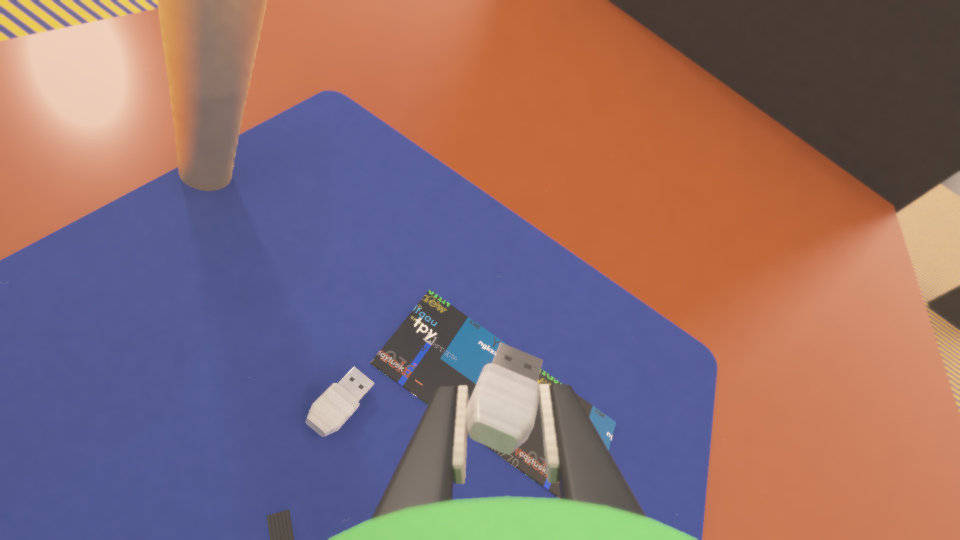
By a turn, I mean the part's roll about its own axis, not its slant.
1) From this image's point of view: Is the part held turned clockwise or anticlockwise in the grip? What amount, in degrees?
clockwise, 20.1 deg
